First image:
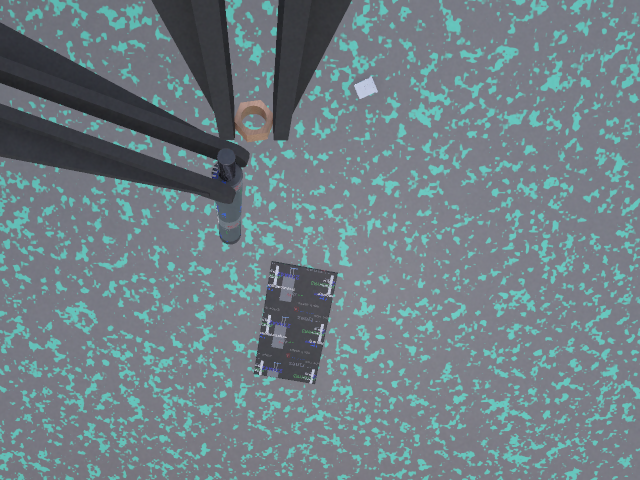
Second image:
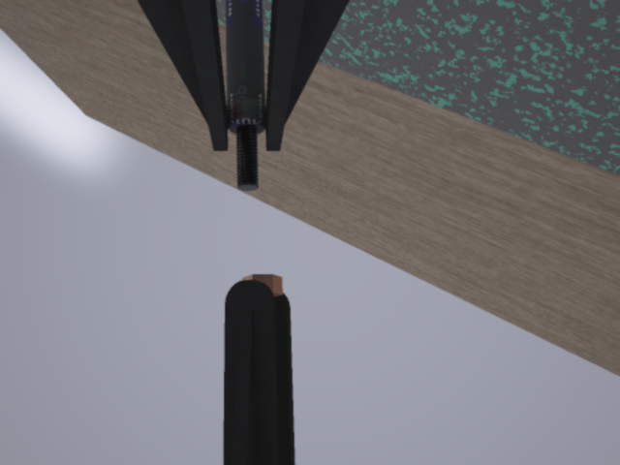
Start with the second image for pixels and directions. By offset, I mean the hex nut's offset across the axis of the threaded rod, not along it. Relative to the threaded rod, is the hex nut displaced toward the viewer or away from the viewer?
Away from the viewer
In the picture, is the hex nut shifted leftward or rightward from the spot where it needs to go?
It's shifted rightward.
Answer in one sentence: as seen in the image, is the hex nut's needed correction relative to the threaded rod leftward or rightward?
Its needed correction is leftward.
